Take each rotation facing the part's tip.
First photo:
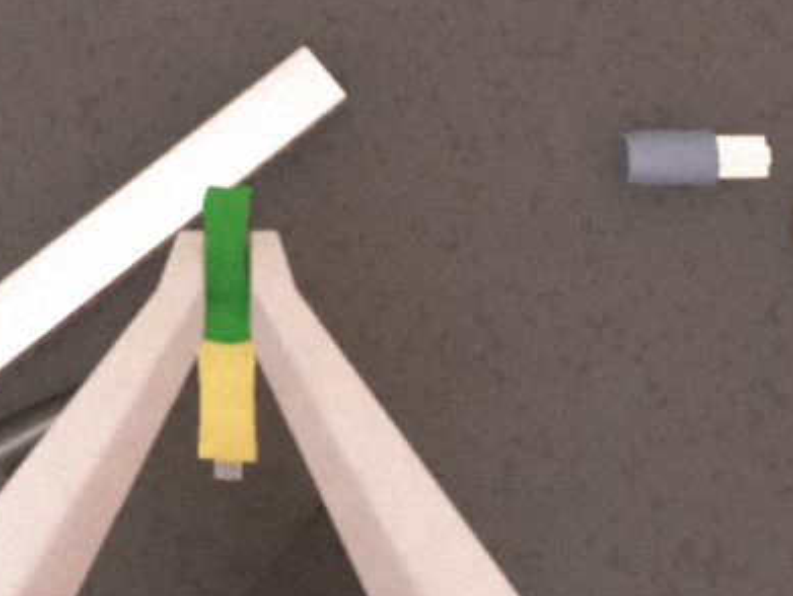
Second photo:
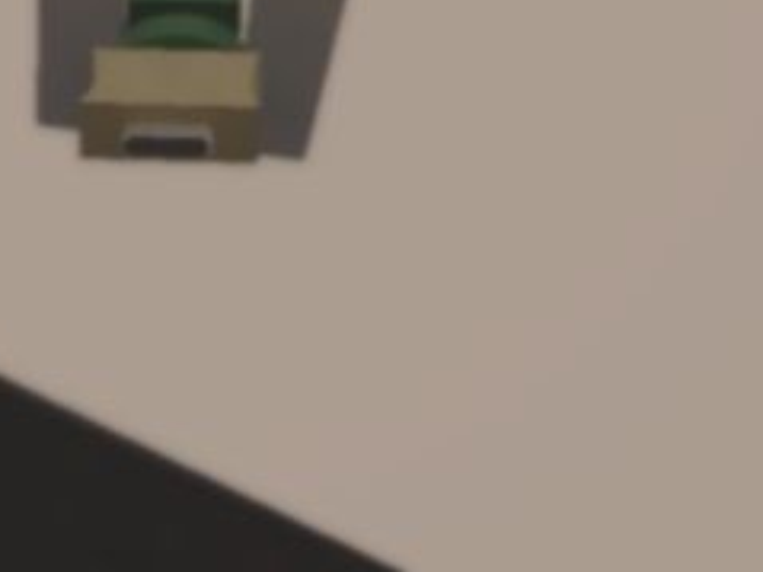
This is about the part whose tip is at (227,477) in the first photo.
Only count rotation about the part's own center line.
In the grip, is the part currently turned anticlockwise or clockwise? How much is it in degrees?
Anticlockwise, 6°
